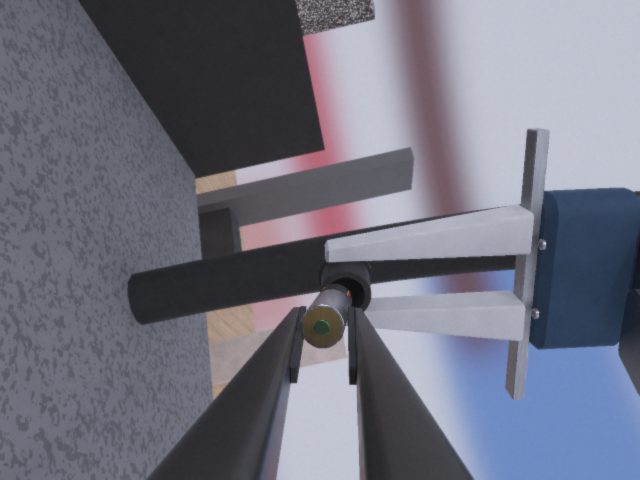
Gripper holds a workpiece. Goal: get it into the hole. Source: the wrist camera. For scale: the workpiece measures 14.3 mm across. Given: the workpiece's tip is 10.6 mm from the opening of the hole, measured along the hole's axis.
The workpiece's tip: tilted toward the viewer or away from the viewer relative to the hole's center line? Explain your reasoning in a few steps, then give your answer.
Tip at [335, 300]
50 mm back along its center line: [322, 327]
If it were straight, that would be at [332, 365]
The difference has a component of 35.2 px toward the viewer
At about 2.76 px/mm, that's 35.2 / 2.76 = 12.8 mm
Its back end leans asin(12.8 / 50) = 15° that way, so its tip points away from the viewer
Answer: away

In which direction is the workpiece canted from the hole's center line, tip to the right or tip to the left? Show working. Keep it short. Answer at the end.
Tip at [335, 300]
50 mm back along its center line: [322, 327]
If it were straight, that would be at [332, 365]
The difference has a component of 10.8 px to the left
At about 3.1 px/mm, that's 10.8 / 3.1 = 3.5 mm
Its back end leans asin(3.5 / 50) = 4° that way, so its tip points to the right
Answer: right

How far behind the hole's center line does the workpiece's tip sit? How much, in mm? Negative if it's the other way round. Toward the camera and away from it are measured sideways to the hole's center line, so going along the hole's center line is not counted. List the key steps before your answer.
Tip at [335, 300], hole at [345, 295]
Gap along the axis ≈ 10.6 mm
Pushed straight in, it lands at [335, 290]
Its miss has a component of 4.9 px toward the viewer
Scale that way ≈ 2.09 px/mm
Offset = 4.9 / 2.09 = 2.3 mm
Answer: -2.3
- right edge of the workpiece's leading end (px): [352, 301]
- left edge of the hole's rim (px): [326, 295]
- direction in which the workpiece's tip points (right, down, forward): [0.11, -0.05, 0.99]
